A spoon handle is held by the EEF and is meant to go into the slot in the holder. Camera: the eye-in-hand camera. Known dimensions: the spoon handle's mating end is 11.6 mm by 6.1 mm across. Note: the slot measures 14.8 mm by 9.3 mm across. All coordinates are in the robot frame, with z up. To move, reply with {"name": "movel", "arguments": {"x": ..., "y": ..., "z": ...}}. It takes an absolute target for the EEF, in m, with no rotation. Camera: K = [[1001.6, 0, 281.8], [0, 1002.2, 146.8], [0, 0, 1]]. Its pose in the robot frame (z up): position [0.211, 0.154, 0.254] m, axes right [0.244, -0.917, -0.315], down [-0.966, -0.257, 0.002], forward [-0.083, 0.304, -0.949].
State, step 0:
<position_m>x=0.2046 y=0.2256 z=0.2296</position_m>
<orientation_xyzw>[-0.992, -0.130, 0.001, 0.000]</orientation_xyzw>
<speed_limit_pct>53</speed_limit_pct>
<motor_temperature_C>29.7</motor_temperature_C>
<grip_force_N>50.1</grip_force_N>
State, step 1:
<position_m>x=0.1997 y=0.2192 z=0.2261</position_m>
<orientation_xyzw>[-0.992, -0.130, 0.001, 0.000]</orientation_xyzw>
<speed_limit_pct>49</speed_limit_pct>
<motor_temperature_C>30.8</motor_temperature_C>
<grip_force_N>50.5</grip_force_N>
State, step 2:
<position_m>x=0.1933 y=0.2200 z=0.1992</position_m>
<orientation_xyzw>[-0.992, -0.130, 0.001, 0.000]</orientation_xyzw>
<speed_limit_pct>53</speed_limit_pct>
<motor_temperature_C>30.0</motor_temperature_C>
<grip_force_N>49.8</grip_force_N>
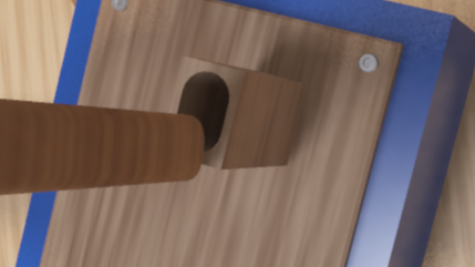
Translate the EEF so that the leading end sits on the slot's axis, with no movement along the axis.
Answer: {"name": "movel", "arguments": {"x": 0.1998, "y": 0.2203, "z": 0.1992}}
